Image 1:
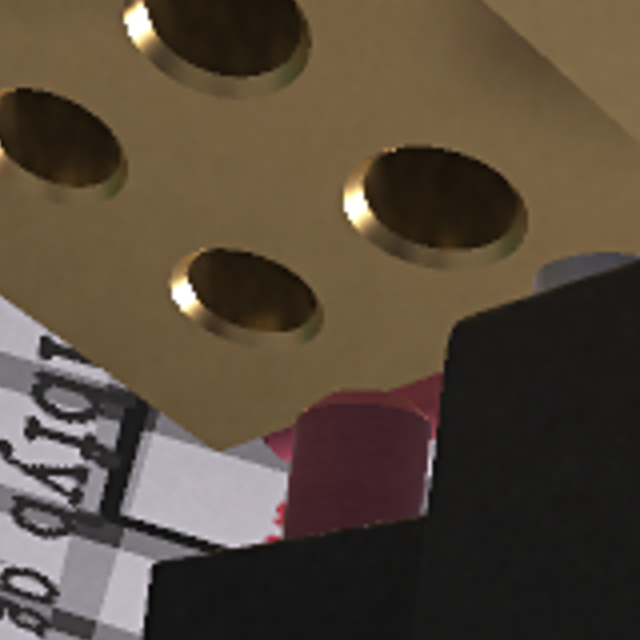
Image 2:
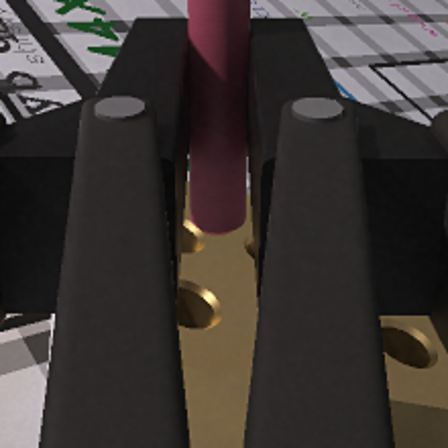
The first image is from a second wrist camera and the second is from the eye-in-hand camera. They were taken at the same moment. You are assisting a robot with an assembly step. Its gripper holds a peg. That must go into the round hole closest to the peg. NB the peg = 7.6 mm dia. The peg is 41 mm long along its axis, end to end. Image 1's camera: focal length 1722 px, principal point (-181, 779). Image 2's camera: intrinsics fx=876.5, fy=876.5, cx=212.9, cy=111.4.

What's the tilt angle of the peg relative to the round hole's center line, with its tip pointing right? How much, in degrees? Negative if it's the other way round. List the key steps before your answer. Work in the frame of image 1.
Tip at (365, 404)
10 mm back along its center line: (344, 572)
If it were straight, that would be at (306, 550)
The difference has a component of 44.2 px right
At about 17.95 px/mm, that's 44.2 / 17.95 = 2.5 mm
Its back end leans asin(2.5 / 10) = 14° that way, so its tip points left
Answer: -14

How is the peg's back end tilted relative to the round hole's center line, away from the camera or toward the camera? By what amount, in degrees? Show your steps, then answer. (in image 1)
If it were straight, the peg would be seen about 59° from end-on
It's seen about 72° from end-on
Its back end leans 72 - 59 = 13° away from the camera, so its tip points toward the camera
Answer: Away, 13°

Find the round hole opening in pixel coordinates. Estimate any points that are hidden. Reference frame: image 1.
(433, 210)

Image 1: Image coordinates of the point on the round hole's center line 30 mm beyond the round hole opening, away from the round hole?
(260, 639)

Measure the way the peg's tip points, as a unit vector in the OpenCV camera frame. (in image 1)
[0.15, -0.99, 0.08]

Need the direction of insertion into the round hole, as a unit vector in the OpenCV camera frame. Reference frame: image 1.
[0.41, -0.88, 0.23]

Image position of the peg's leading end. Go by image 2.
(217, 225)

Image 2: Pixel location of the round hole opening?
(186, 303)

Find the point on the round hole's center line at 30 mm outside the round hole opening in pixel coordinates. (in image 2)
(257, 123)

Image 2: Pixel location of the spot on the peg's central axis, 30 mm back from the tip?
(218, 15)

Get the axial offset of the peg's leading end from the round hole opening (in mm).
14.2 mm

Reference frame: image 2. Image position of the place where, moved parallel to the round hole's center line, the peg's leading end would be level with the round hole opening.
(185, 306)

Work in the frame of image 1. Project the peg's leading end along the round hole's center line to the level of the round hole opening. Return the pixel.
(445, 207)
